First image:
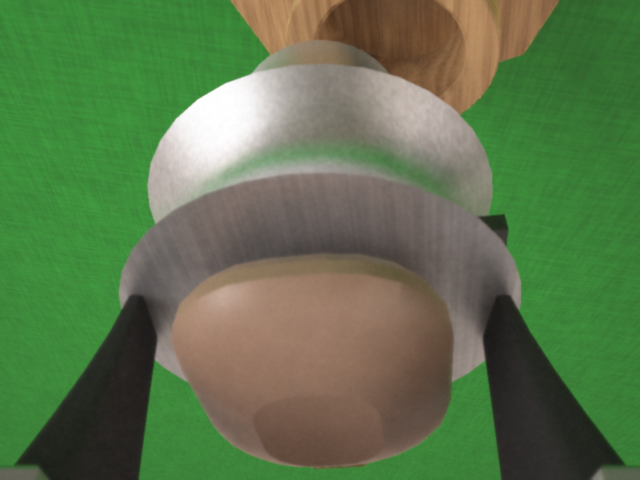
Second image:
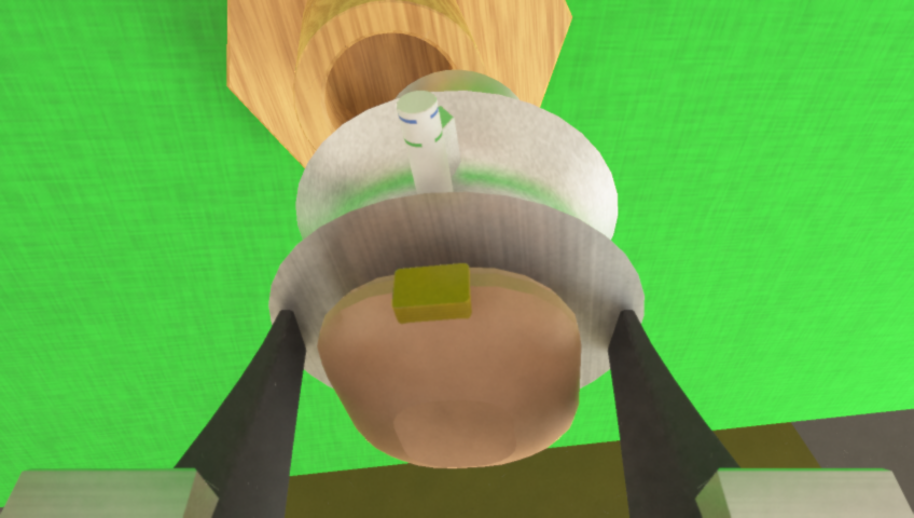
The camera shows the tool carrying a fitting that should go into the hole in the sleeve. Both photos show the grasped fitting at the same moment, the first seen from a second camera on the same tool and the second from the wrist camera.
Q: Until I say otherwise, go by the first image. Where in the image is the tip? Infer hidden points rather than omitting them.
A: (320, 106)

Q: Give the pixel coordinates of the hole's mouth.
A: (389, 57)

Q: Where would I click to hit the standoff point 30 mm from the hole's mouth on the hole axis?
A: (376, 160)

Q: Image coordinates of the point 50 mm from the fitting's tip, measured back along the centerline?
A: (320, 306)

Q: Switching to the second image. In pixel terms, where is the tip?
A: (456, 131)

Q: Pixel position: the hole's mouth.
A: (393, 102)

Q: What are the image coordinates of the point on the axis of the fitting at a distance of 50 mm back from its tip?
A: (456, 317)

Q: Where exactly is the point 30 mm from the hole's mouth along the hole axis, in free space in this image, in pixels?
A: (403, 169)

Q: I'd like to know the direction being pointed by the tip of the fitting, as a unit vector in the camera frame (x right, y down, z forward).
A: [0.00, -0.74, 0.67]

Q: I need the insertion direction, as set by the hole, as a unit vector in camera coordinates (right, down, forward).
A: [-0.15, -0.65, 0.75]

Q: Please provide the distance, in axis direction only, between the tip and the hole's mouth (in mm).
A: 17 mm

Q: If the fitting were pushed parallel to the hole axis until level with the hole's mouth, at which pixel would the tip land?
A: (446, 97)

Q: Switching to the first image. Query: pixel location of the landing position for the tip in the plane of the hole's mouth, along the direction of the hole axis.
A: (331, 52)

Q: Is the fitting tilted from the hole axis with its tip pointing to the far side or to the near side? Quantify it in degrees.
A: far side, 8 deg

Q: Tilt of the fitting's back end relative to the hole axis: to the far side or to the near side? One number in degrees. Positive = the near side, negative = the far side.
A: 8

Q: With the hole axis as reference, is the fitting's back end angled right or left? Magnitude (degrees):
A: right, 8 deg

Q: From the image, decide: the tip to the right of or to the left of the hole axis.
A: left

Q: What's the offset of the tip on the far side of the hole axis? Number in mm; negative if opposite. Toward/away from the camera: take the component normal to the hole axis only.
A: 1

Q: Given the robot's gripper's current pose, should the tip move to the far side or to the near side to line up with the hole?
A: near side

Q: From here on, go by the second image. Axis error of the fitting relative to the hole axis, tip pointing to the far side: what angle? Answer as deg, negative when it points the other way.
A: -6

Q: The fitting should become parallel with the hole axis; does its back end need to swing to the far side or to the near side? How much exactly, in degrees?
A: near side, 6 deg
